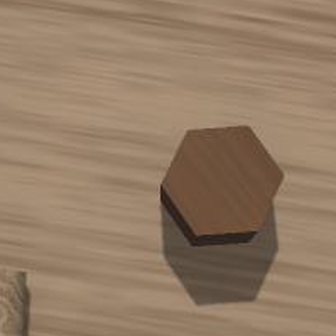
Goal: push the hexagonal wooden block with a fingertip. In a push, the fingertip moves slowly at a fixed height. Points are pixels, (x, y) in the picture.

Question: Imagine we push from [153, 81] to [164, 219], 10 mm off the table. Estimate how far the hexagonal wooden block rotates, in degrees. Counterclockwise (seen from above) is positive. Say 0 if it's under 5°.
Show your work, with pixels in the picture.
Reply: In the picture, it goes mostly down.
The center of mass is at [219, 188]. Projected to the push's height, it's at [217, 193].
The push's line passes left of the center of mass.
Pushing down, left of the center of mass, turns it counterclockwise.
Answer: 25
